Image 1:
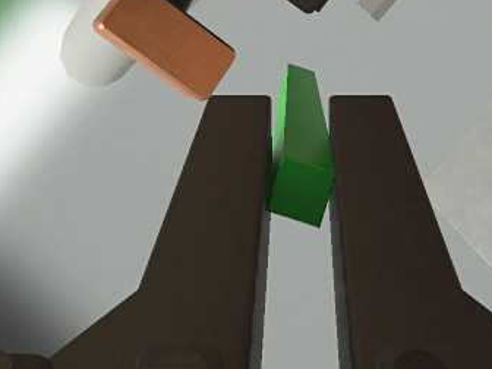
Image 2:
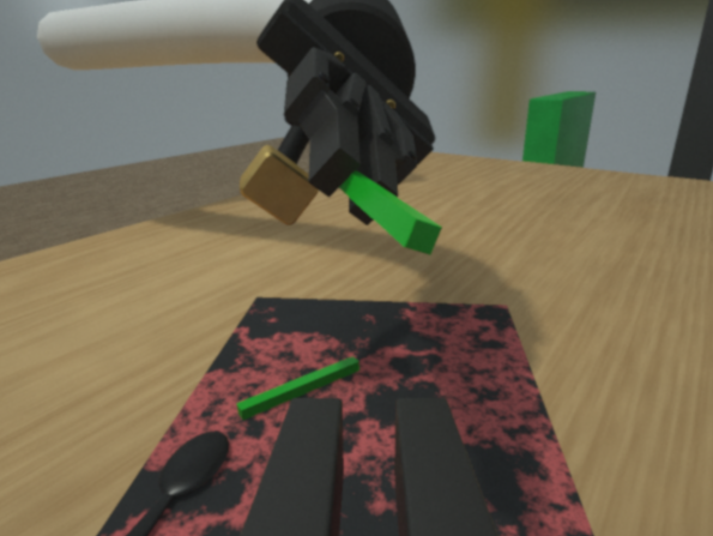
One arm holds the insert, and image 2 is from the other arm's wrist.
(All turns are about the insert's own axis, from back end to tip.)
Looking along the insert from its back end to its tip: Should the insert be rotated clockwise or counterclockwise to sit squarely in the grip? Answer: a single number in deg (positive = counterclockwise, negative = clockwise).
18
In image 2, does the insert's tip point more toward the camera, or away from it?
toward
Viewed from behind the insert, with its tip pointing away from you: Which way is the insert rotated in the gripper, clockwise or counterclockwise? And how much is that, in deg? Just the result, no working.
18° clockwise
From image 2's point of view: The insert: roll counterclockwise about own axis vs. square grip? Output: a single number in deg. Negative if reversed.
18
